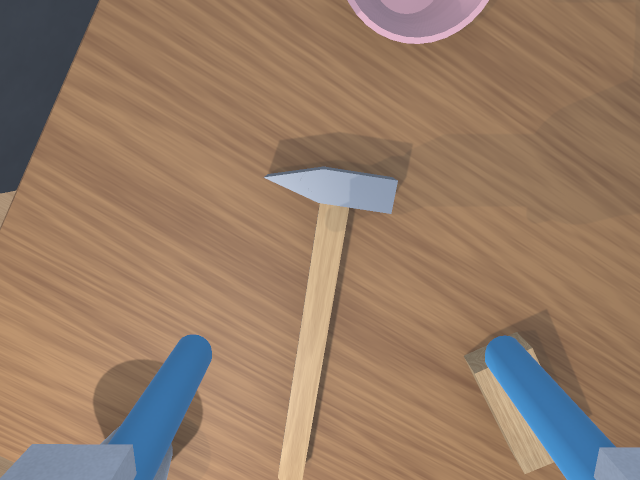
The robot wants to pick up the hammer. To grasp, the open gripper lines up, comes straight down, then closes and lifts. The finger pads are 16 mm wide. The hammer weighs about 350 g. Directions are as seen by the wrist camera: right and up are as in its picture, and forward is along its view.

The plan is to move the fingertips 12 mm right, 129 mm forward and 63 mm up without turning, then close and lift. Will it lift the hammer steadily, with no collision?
No

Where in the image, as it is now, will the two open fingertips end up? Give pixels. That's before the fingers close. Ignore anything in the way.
(276, 212) and (428, 213)

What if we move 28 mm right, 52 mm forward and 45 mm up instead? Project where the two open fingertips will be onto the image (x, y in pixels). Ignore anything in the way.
(293, 238) and (499, 238)

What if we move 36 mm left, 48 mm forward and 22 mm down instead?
(165, 370) and (375, 371)

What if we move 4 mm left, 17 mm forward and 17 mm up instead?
(212, 301) and (458, 302)

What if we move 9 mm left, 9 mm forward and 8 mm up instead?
(196, 326) and (455, 327)
